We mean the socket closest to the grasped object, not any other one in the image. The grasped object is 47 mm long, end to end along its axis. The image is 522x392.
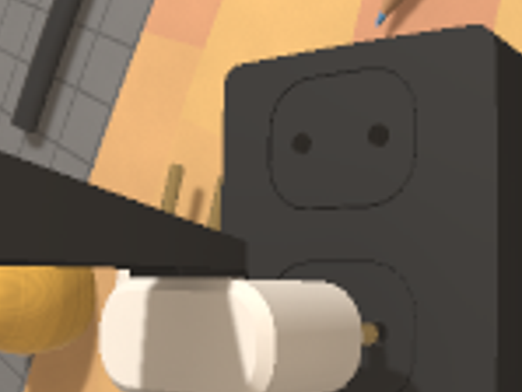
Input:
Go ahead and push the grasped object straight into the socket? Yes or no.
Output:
Yes. It's lined up and straight, so slide it straight in.
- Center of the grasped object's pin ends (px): (329, 332)
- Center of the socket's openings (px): (336, 331)
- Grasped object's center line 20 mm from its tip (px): (270, 335)
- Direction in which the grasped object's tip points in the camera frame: [0.55, 0.00, 0.83]
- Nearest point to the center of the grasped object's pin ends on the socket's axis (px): (330, 332)
